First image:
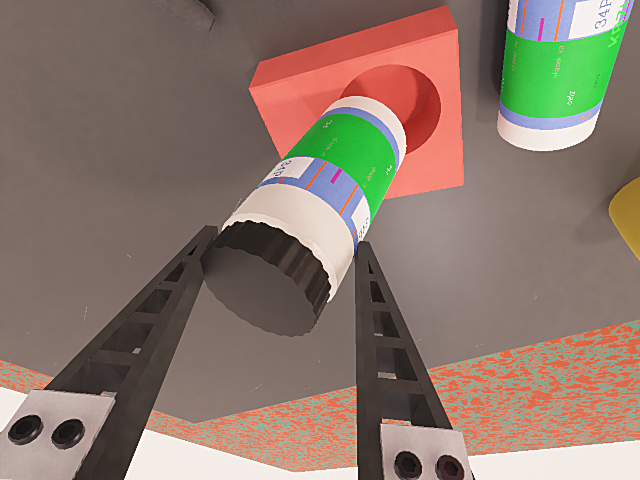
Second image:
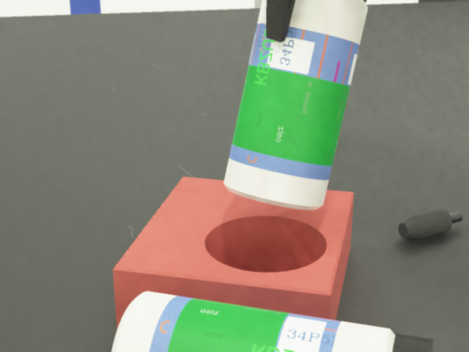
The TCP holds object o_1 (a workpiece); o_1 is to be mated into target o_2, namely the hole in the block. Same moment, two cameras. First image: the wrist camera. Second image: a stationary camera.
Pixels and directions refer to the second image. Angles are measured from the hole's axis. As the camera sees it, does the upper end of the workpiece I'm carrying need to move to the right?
No
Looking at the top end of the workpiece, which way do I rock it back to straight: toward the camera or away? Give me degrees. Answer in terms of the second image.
Toward the camera, 17°
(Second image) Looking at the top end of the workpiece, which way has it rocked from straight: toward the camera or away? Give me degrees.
Away from the camera, 17°
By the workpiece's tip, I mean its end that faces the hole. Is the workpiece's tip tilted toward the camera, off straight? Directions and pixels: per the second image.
Yes.
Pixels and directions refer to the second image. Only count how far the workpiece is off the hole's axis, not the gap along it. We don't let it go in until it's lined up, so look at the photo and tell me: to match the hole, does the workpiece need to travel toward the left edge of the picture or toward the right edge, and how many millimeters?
Toward the left edge, 2.5 mm
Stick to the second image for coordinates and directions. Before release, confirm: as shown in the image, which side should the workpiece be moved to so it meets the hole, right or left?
Left
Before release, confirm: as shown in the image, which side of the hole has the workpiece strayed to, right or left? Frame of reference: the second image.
Right
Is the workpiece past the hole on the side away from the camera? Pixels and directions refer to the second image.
Yes
